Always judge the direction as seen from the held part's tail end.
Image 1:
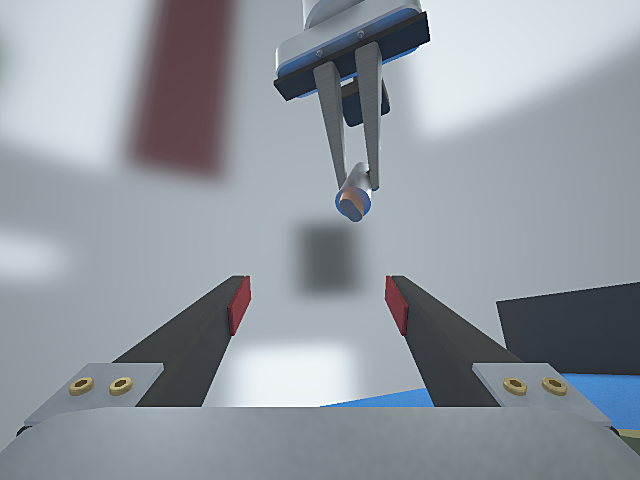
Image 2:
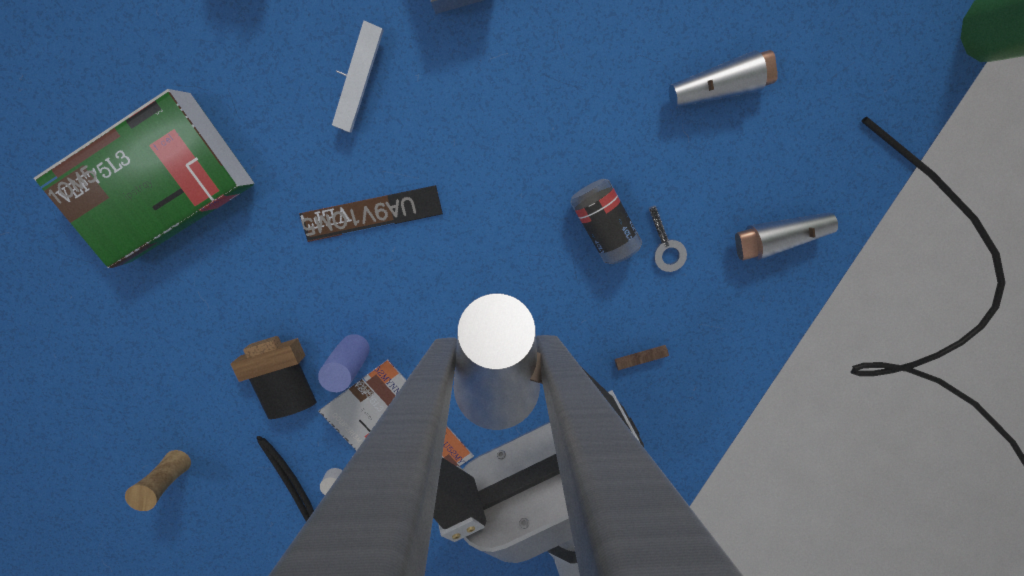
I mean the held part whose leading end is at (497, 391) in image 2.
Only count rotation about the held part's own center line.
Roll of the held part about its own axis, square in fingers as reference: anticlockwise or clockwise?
clockwise
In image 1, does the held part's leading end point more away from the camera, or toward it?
toward
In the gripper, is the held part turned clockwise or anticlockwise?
clockwise
